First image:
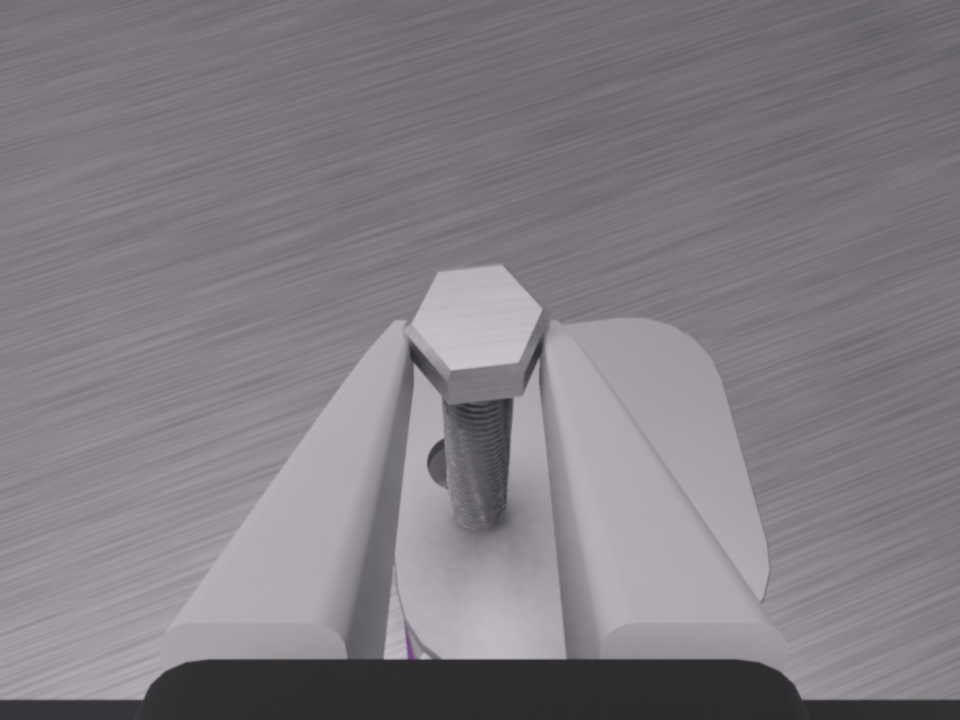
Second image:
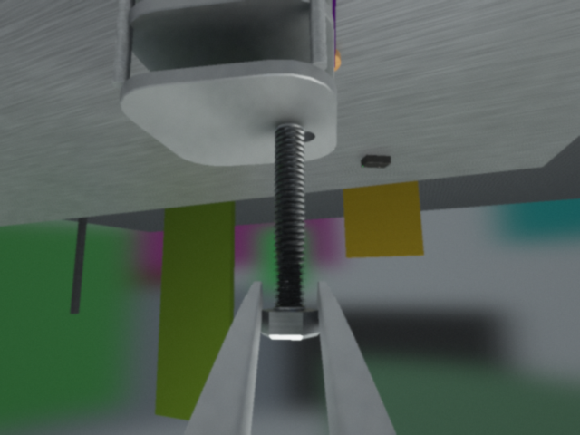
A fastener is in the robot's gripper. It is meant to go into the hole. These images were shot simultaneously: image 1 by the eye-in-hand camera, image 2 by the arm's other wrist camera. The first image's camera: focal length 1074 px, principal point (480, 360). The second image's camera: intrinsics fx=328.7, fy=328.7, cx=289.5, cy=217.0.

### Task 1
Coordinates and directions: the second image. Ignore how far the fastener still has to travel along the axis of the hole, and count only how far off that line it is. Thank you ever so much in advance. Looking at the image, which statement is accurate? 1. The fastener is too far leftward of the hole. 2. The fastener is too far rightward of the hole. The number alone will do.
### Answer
1
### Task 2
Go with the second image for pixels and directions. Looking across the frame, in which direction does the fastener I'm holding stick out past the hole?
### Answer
To the left.
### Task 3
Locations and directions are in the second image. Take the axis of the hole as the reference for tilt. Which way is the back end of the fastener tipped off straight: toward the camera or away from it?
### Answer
The back end is tipped toward the camera.
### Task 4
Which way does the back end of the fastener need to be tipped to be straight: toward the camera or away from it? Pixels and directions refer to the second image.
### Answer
The back end needs to be tipped away from the camera.
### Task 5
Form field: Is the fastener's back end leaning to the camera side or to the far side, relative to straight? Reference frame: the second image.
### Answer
The back end leans 2° to the camera side.
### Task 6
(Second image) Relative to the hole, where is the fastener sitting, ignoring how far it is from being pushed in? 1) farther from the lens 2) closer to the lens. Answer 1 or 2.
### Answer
2
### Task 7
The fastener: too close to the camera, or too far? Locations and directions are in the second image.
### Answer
Too close
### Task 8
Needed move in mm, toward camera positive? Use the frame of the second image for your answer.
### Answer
-10.2 mm
